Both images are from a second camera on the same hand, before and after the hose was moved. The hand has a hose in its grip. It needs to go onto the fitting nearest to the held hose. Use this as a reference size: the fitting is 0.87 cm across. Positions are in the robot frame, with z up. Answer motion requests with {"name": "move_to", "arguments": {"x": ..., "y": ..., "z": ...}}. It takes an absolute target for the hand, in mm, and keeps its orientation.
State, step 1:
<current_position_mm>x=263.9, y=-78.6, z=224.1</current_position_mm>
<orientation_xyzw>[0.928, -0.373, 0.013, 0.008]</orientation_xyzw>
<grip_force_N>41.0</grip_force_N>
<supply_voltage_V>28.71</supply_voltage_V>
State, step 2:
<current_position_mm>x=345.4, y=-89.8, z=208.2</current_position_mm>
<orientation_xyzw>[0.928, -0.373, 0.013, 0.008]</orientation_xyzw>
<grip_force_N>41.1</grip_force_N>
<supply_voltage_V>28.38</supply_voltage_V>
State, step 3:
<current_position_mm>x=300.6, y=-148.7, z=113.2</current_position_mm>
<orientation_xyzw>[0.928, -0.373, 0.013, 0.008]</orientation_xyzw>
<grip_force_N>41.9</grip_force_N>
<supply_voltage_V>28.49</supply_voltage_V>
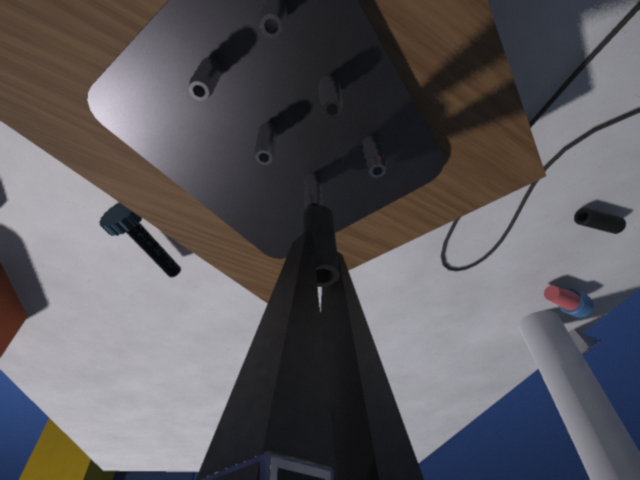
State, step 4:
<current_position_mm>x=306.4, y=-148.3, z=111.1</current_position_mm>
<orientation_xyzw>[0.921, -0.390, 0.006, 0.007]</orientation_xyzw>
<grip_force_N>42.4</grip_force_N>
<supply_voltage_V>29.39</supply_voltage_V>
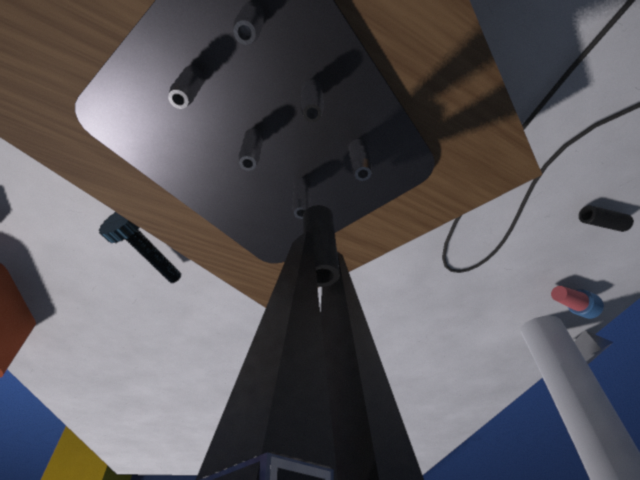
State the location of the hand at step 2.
x=345.4, y=-89.8, z=208.2
